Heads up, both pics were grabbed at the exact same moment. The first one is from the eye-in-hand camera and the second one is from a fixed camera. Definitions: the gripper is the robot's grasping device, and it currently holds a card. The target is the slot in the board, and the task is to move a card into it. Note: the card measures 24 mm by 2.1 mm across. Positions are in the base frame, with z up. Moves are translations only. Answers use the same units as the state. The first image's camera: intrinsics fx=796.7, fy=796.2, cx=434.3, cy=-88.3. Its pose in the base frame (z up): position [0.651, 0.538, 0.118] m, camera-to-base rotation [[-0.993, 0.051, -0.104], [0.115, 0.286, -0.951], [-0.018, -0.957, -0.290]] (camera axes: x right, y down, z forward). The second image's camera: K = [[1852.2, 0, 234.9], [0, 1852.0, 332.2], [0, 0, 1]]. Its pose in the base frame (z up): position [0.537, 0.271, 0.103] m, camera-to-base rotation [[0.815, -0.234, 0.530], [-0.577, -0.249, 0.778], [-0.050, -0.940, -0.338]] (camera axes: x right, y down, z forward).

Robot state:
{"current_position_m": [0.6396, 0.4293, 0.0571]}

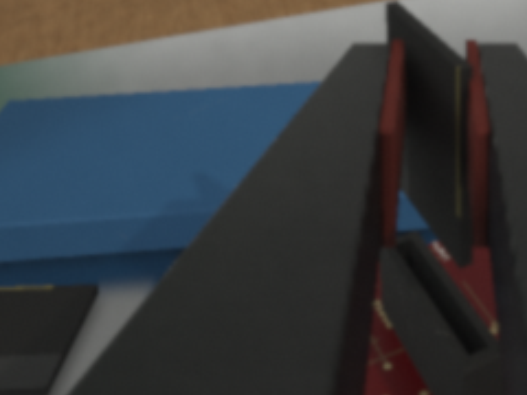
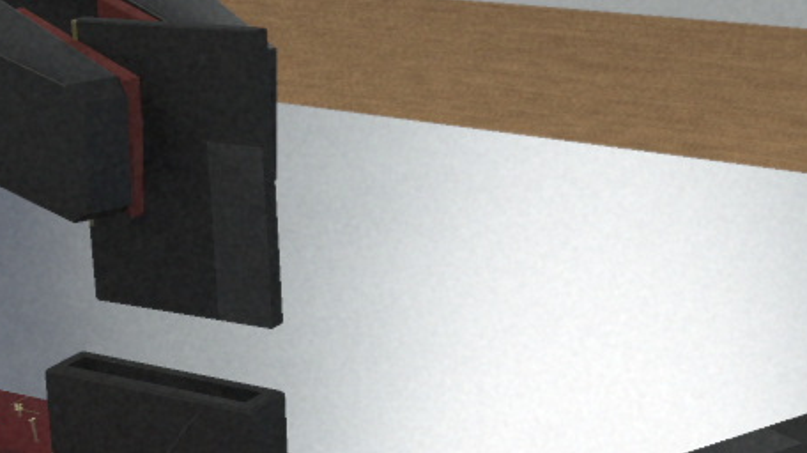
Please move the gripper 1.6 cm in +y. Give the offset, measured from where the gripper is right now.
[0.0000, 0.0160, 0.0000]
